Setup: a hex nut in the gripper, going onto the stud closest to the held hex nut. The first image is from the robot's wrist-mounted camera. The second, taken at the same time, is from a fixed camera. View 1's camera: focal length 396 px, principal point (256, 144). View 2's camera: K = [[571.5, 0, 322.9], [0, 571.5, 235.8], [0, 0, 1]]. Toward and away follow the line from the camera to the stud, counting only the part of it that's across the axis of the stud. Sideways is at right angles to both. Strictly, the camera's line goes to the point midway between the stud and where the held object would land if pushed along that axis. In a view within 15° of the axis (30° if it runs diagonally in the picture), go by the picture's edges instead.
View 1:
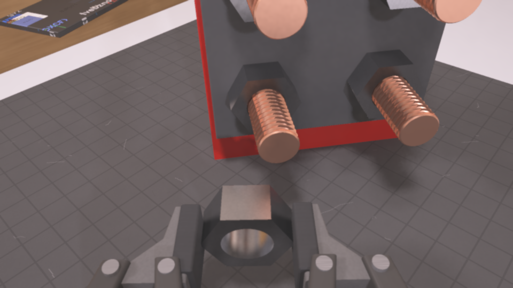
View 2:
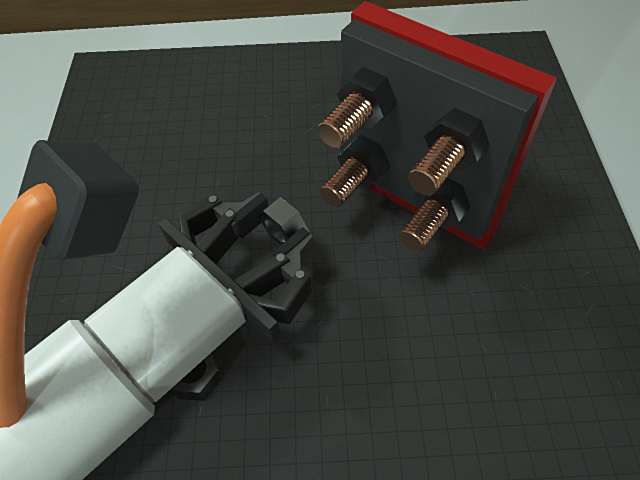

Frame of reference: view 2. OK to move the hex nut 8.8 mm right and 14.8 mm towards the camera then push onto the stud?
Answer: No. Tilt the hex nut's back end 6.4 degrees right and 6.0 degrees towards the camera, pivoting on its leading end. Then make that move, and push it straight on.
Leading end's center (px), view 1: (247, 209)
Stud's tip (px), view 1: (279, 148)
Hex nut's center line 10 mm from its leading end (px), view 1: (247, 234)
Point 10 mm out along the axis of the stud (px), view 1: (285, 166)
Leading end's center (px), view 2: (292, 216)
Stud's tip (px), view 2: (330, 197)
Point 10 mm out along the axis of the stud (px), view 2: (320, 208)
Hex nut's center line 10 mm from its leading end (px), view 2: (279, 227)
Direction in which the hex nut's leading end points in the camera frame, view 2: [0.70, -0.62, 0.35]
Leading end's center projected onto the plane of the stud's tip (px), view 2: (311, 196)
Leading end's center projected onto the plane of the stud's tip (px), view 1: (240, 171)
